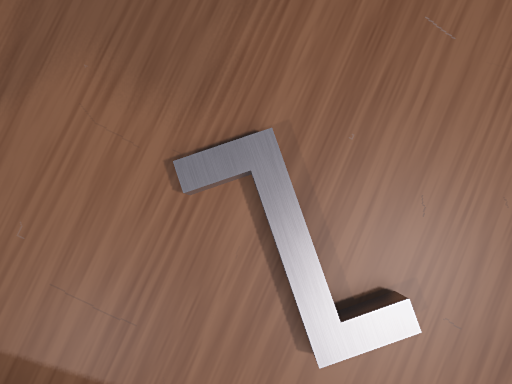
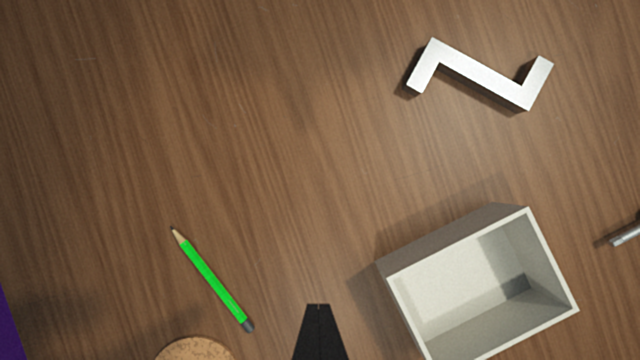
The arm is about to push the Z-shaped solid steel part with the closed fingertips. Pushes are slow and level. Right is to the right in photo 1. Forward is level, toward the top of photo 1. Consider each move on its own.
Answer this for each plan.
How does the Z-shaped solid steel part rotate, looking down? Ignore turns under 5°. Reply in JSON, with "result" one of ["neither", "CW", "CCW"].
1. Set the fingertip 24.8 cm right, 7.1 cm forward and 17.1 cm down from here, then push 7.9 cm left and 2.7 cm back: {"result": "CCW"}
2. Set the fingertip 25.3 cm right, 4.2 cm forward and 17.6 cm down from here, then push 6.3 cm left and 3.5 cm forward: {"result": "CCW"}
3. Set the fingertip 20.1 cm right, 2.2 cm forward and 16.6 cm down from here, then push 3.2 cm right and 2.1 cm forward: {"result": "CW"}
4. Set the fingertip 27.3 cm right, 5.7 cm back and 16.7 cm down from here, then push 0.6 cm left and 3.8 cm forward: {"result": "CCW"}
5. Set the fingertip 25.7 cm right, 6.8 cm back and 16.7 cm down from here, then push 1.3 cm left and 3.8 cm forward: {"result": "neither"}
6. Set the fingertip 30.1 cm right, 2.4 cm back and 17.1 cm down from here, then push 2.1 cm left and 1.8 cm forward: {"result": "neither"}
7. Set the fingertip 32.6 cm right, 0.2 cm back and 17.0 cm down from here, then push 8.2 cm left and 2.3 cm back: {"result": "CW"}
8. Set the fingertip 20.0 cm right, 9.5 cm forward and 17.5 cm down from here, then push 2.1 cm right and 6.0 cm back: {"result": "neither"}
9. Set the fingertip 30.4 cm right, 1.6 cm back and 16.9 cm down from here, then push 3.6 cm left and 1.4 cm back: {"result": "CW"}
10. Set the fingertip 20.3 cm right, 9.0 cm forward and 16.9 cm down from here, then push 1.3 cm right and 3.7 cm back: {"result": "neither"}
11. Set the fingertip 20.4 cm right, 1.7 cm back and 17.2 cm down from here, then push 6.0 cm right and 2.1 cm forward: {"result": "CCW"}
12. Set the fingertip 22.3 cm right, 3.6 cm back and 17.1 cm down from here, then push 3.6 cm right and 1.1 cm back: {"result": "CCW"}
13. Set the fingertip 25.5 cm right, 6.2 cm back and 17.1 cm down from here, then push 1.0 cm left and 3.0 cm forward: {"result": "neither"}
